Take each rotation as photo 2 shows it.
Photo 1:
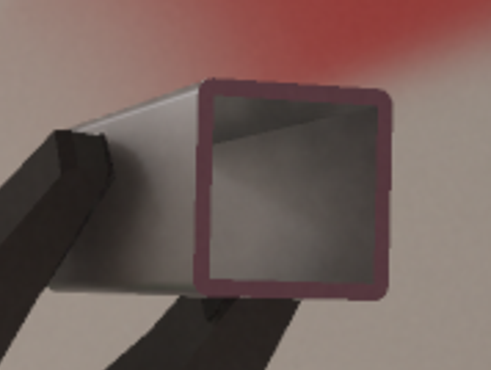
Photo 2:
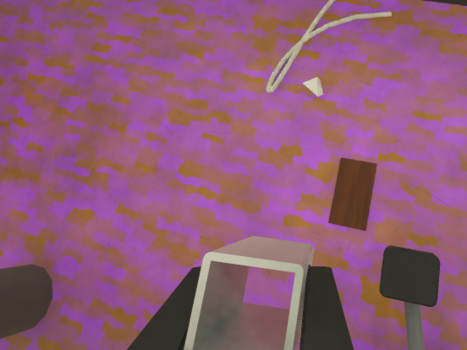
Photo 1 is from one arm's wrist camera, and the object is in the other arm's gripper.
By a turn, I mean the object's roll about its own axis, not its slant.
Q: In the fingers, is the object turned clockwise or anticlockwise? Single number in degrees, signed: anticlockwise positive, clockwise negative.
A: -8
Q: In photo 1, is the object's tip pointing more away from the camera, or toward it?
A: Toward
